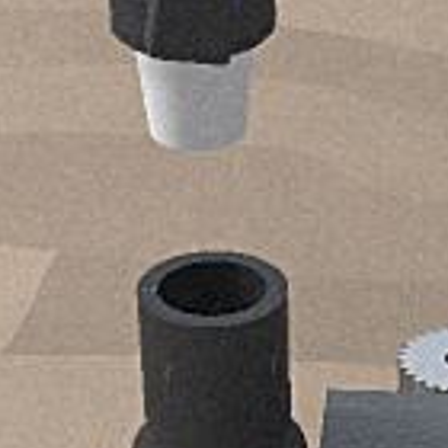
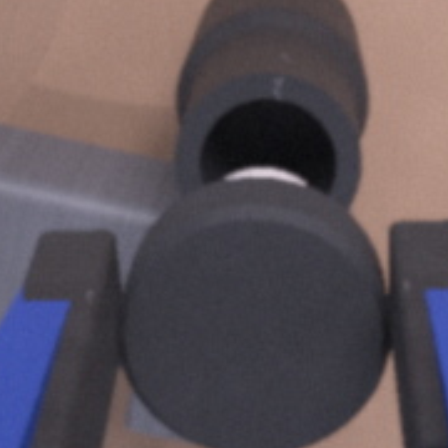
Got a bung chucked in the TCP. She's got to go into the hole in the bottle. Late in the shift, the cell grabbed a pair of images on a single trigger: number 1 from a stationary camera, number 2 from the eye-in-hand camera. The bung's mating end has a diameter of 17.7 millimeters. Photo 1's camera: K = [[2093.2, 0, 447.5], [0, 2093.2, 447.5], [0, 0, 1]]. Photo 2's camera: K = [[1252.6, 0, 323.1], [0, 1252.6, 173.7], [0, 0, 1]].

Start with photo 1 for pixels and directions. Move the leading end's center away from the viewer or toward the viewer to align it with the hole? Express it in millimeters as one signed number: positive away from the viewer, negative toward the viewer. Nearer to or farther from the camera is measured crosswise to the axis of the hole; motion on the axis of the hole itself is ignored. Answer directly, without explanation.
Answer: 0.1
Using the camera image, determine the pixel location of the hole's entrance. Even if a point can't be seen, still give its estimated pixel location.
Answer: (212,287)
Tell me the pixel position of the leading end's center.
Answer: (198,129)
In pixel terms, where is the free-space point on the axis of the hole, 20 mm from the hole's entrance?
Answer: (207,177)
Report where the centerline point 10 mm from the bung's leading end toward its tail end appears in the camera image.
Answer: (195,69)
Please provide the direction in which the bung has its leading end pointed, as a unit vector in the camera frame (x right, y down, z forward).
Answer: [-0.03, 0.82, 0.57]
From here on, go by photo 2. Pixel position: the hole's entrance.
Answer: (268,164)
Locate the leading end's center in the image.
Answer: (262,233)
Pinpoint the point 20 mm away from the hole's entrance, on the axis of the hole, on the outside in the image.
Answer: (264,217)
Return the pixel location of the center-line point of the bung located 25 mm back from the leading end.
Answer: (254,332)
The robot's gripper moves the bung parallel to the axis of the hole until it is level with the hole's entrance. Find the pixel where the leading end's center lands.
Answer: (268,156)
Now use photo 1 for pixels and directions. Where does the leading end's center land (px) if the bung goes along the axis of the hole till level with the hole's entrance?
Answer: (205,288)
